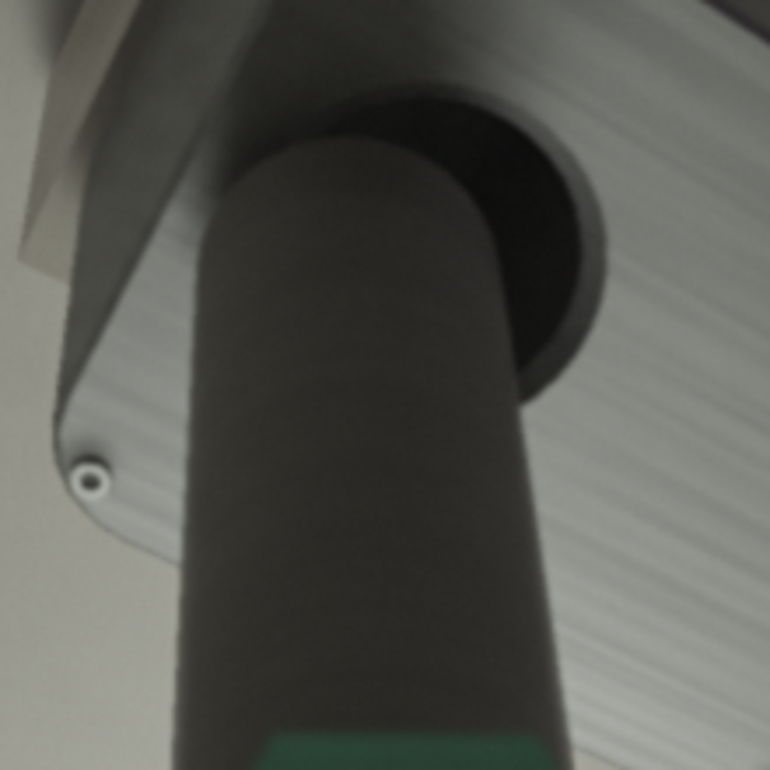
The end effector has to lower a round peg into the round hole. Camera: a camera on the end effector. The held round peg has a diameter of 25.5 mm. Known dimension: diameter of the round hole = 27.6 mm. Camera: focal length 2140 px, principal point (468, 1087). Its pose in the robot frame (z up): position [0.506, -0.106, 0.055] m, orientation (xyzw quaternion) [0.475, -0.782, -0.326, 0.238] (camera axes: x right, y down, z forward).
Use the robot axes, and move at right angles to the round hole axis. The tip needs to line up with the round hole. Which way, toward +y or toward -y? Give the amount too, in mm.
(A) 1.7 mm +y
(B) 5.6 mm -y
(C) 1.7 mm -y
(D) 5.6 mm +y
B
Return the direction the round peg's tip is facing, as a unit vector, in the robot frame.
[0.00, 0.00, -1.00]
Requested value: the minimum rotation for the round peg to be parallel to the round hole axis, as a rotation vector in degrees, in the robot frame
[0, 0, 0]
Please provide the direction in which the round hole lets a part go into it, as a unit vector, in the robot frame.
[0.00, 0.00, -1.00]
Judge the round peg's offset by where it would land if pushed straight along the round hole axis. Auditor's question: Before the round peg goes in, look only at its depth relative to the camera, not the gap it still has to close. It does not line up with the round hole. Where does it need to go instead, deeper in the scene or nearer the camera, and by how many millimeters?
Deeper in the scene, 1.0 mm
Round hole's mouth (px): (424, 270)
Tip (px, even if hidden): (347, 278)
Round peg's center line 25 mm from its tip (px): (355, 435)
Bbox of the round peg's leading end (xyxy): [220, 152, 473, 393]
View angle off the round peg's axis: 27°
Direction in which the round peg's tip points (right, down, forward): [-0.06, -0.74, 0.67]
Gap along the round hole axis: 2.4 mm
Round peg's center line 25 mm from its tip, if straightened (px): (355, 435)
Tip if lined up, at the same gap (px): (425, 283)
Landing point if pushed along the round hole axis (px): (346, 264)
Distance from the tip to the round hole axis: 6.6 mm
